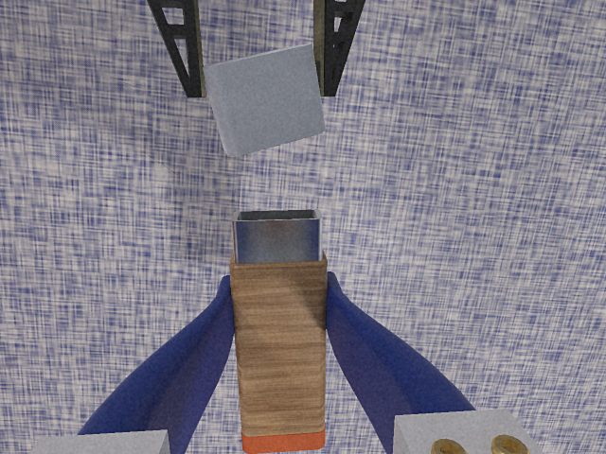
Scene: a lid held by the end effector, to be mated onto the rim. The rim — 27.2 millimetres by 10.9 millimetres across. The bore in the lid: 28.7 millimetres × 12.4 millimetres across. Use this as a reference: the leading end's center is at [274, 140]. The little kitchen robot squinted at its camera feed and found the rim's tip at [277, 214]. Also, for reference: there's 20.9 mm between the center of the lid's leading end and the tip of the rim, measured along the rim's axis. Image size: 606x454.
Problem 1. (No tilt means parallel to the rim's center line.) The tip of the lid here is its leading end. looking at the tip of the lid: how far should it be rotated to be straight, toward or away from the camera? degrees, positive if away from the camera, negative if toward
-8°

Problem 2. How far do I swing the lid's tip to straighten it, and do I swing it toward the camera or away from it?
8°, toward the camera

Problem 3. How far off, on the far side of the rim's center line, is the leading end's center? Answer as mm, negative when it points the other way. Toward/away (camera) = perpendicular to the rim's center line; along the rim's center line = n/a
+15

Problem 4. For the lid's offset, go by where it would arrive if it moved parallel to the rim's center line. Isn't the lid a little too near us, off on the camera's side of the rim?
No

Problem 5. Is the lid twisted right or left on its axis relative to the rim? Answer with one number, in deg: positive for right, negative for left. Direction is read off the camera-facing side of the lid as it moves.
+14

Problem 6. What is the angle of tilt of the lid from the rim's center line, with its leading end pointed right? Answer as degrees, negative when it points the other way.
+11

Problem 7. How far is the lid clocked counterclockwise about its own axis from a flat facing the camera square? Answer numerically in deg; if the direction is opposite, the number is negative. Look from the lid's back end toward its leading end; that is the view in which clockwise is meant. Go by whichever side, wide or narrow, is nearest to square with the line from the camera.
+12

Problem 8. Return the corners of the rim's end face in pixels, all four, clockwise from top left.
[234, 211], [319, 208], [323, 219], [230, 221]

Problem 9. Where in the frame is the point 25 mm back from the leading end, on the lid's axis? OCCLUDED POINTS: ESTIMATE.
[256, 58]

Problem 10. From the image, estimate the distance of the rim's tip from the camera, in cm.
11.9 cm

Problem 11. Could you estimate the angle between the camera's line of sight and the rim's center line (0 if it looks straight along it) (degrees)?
73 degrees

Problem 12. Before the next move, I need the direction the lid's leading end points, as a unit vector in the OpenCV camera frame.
[0.18, 0.87, 0.45]

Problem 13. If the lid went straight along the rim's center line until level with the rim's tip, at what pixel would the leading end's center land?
[276, 201]
